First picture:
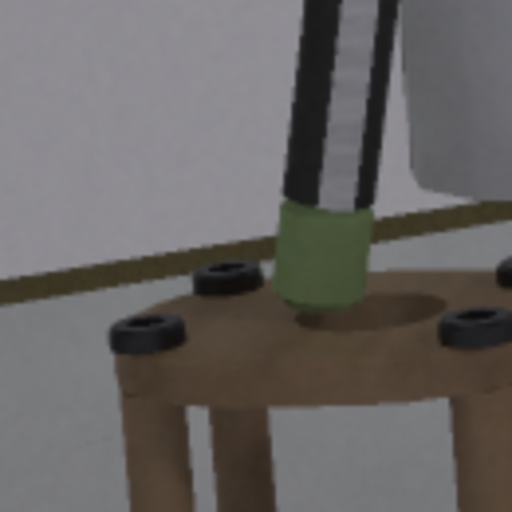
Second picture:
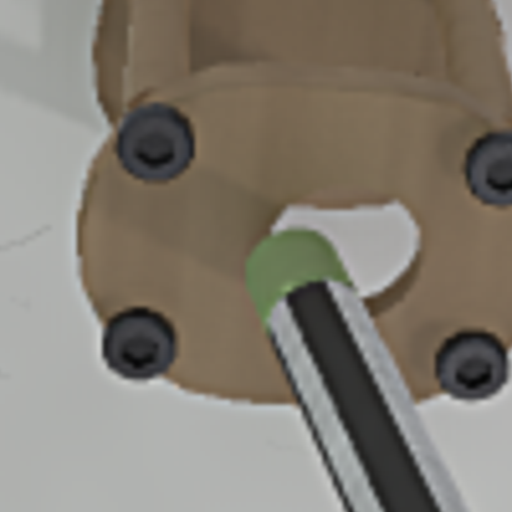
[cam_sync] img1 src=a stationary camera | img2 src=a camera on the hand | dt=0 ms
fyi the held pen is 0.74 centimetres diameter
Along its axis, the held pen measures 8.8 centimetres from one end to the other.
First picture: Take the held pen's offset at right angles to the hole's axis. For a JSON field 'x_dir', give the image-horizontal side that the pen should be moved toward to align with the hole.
right
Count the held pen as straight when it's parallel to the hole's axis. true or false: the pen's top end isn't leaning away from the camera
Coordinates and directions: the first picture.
true
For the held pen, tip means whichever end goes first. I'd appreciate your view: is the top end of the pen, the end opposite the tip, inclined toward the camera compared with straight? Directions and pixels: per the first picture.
Yes
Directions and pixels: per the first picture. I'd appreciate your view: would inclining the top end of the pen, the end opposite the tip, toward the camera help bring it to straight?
No
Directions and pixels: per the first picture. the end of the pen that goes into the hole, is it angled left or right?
left
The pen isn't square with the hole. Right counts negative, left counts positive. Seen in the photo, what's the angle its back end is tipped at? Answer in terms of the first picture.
-11°
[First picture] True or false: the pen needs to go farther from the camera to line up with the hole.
False
